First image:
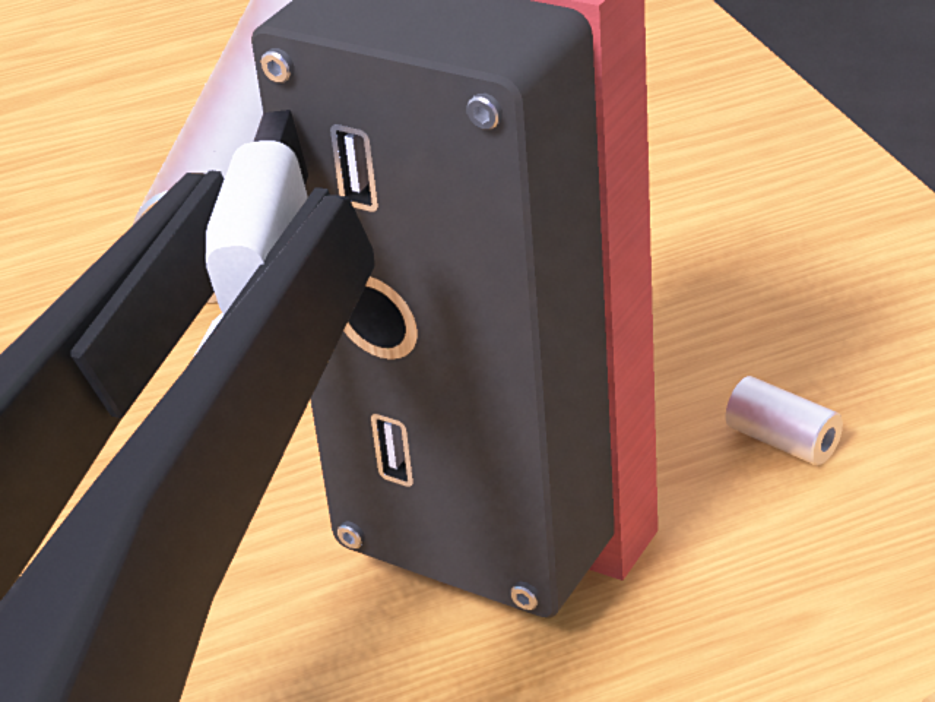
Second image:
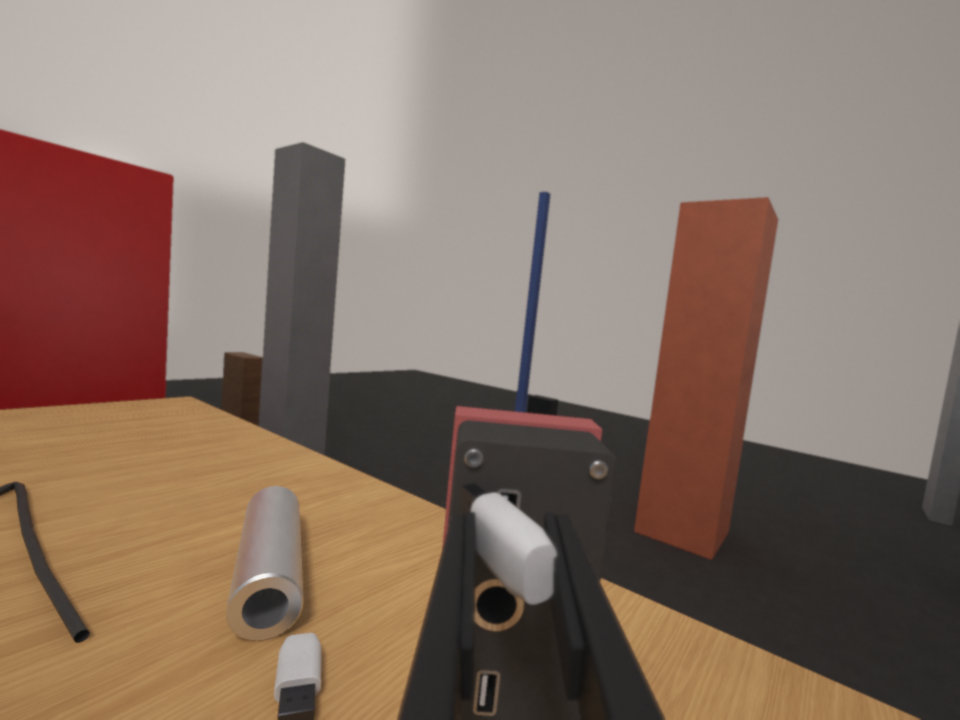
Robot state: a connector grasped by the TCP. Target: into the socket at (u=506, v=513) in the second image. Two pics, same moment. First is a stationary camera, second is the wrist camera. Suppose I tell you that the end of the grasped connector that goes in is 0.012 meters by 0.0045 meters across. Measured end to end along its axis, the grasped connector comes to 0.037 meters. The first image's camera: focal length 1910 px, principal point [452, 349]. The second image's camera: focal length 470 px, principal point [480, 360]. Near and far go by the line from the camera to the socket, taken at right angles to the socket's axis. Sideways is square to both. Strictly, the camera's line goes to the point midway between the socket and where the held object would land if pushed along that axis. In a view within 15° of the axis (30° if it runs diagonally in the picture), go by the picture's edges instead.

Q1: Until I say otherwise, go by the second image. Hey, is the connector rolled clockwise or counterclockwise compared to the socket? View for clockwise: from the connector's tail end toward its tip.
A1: counterclockwise
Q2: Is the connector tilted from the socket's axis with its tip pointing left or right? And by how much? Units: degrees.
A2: left, 24.5°
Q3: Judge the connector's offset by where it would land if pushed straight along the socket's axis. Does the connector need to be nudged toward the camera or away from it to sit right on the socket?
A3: Away from it
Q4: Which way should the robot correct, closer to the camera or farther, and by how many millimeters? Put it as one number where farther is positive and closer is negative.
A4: +4.4 mm
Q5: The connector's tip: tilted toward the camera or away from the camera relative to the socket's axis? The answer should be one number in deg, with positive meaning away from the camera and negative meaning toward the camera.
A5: -4.7
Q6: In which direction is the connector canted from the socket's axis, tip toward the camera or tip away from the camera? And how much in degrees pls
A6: toward, 4.7°
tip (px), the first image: [286, 144]
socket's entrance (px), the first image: [354, 168]
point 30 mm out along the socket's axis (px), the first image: [240, 272]
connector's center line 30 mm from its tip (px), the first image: [250, 254]
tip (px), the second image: [468, 504]
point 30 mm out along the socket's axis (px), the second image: [516, 570]
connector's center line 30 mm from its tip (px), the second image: [522, 556]
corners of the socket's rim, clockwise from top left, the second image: [500, 491], [517, 493], [513, 535], [495, 533]
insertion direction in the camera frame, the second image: [-0.02, -0.10, 0.99]
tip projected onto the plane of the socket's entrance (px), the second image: [468, 502]
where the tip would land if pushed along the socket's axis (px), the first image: [290, 140]
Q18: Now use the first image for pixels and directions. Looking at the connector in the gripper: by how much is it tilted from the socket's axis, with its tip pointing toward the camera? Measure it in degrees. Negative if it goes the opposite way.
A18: -18.5
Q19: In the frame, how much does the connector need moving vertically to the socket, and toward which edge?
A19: 9.6 mm, toward the bottom edge
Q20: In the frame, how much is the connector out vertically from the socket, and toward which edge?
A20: 9.6 mm, toward the top edge
